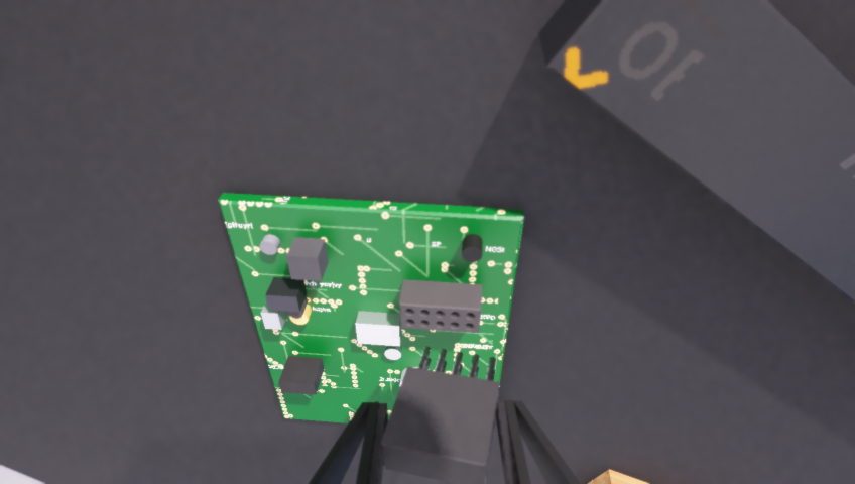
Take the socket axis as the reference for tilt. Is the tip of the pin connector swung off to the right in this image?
Yes.
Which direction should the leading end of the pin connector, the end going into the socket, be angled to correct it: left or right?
left
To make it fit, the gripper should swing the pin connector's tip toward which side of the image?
Left
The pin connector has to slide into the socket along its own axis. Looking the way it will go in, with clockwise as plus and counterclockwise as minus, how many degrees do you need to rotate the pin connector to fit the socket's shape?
+2°
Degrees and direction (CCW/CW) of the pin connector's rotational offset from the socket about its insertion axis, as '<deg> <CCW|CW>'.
2 CCW
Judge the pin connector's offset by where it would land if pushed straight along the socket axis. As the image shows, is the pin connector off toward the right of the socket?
Yes
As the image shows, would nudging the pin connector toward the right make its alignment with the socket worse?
Yes
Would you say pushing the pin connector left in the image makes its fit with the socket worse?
No
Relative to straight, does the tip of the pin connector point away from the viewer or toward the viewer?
away
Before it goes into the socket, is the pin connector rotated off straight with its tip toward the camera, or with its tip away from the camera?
It's rotated with its tip away from the camera.
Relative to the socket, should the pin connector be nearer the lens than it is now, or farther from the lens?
Farther
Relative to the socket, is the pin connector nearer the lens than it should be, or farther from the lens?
Nearer
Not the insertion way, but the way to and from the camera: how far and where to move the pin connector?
1 mm farther from the camera
